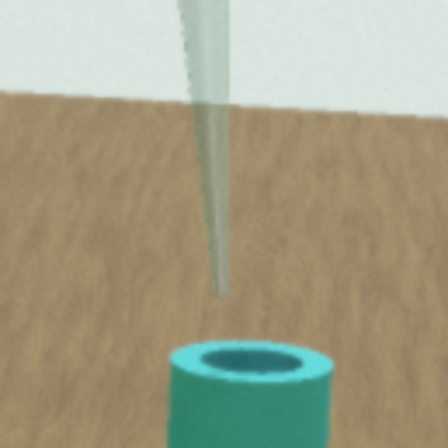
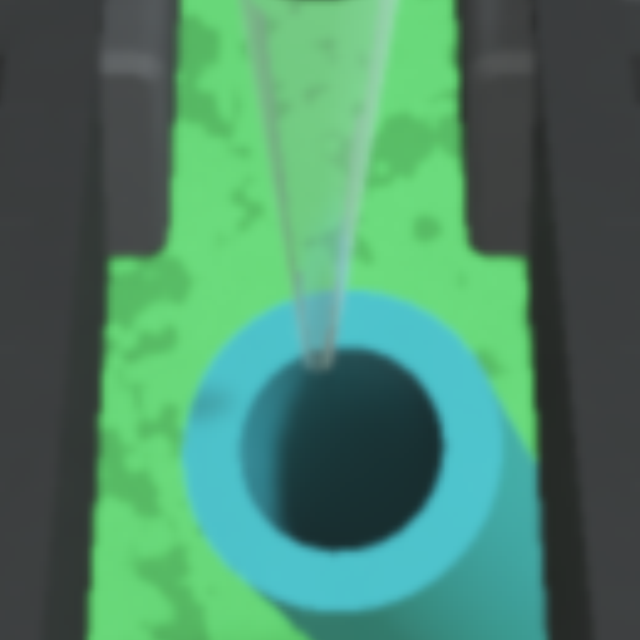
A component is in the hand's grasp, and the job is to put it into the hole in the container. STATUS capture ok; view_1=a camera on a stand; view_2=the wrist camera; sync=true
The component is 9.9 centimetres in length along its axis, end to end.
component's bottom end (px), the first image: (222, 295)
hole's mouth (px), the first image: (252, 361)
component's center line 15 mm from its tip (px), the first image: (213, 157)
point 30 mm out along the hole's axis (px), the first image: (266, 88)
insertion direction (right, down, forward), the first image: [-0.07, 0.97, 0.21]
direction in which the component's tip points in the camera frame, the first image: [0.06, 1.00, 0.05]
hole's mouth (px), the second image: (341, 448)
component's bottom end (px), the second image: (317, 356)
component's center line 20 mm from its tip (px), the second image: (317, 214)
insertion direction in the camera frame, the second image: [0.15, 0.34, 0.93]
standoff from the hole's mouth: 7 mm
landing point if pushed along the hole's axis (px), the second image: (337, 382)
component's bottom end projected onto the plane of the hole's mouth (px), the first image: (218, 358)
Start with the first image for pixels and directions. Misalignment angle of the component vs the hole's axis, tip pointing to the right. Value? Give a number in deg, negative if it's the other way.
6
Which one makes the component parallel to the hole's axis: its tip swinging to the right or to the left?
left
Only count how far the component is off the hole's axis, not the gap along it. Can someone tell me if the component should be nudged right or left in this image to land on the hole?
It should be nudged right.
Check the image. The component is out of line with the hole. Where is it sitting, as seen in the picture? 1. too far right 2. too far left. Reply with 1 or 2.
2
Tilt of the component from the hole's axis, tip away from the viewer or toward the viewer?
toward
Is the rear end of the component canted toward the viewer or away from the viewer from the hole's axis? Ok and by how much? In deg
10° away
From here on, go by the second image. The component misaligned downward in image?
No
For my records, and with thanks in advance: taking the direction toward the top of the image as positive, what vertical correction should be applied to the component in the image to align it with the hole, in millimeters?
-4 mm
